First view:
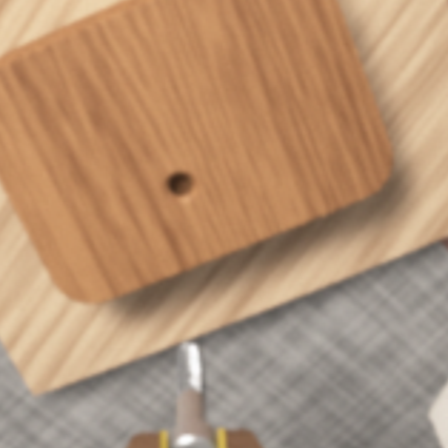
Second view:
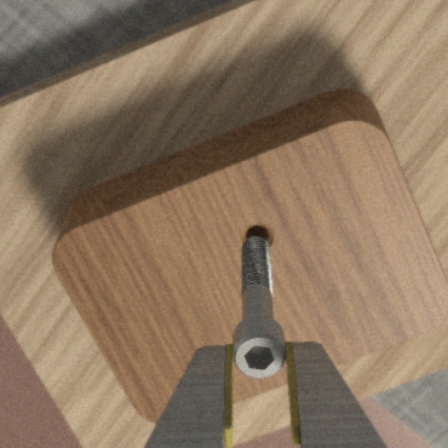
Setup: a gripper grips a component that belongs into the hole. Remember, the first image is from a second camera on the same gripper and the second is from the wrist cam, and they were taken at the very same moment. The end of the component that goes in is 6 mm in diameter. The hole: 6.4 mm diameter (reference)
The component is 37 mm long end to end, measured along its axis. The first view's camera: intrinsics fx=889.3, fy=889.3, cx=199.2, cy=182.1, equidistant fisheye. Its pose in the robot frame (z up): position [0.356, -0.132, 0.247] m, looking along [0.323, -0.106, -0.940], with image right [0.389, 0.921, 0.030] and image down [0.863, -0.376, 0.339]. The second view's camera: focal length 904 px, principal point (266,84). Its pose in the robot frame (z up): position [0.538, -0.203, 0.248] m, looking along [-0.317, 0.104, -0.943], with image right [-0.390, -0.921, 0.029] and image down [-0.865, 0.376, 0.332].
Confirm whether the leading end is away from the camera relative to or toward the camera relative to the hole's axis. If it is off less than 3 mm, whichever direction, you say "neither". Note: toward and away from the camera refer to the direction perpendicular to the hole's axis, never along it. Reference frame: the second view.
toward
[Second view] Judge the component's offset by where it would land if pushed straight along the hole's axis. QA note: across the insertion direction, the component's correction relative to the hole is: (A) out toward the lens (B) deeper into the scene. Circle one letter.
B
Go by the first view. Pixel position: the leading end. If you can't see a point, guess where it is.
(189,354)
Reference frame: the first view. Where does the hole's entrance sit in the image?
(181,186)
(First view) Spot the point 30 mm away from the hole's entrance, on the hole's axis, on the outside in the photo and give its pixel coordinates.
(182,233)
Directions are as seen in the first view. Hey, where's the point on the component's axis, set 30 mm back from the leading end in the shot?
(192,434)
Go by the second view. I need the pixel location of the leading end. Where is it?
(255,248)
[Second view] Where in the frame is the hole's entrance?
(257,237)
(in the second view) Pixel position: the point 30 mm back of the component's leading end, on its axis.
(258,332)
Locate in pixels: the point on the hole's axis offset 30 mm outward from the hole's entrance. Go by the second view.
(259,300)
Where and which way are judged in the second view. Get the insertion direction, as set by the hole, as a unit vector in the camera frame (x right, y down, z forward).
[-0.03, -0.33, 0.94]
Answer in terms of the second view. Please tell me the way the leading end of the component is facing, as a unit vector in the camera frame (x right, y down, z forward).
[-0.03, -0.33, 0.94]
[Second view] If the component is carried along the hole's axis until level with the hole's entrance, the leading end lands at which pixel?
(252,160)
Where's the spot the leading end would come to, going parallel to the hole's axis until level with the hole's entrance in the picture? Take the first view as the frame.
(186,266)
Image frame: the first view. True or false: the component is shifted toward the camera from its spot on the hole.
False
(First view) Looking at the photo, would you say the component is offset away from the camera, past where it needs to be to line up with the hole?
Yes
